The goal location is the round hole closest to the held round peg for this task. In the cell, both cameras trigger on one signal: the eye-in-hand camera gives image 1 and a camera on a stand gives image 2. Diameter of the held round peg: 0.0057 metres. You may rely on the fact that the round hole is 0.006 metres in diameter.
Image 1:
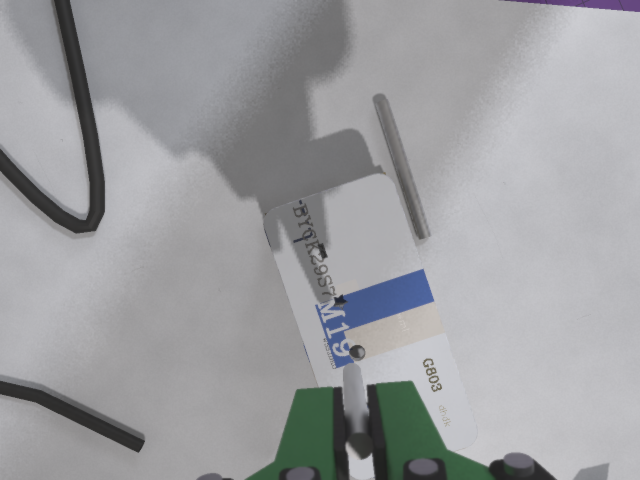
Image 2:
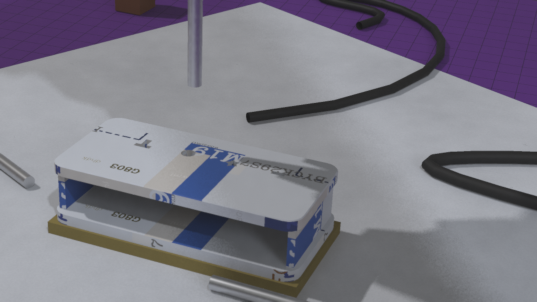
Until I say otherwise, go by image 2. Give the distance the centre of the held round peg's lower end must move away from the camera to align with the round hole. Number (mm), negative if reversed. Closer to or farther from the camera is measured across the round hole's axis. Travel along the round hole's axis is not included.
-1.4
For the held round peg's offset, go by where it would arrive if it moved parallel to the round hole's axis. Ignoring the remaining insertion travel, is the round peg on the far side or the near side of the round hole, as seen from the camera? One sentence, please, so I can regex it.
It is on the far side.
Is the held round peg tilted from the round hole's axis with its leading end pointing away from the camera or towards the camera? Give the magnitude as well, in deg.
0°
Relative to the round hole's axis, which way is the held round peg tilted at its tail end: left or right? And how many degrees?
0°
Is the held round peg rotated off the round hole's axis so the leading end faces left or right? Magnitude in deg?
0°
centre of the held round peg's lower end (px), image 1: (351, 371)
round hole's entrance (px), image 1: (357, 352)
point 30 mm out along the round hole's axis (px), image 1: (360, 374)
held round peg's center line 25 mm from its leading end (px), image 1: (354, 395)
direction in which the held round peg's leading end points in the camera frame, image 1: [0.03, -0.01, 1.00]
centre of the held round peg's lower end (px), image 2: (194, 84)
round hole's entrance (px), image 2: (188, 153)
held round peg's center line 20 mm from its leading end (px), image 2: (195, 37)
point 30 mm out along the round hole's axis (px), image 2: (188, 85)
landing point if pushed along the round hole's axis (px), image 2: (193, 151)
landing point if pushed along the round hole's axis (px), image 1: (350, 351)
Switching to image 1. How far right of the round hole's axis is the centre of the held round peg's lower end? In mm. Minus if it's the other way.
-2.5
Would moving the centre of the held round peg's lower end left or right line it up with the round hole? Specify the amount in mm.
2.5 mm right
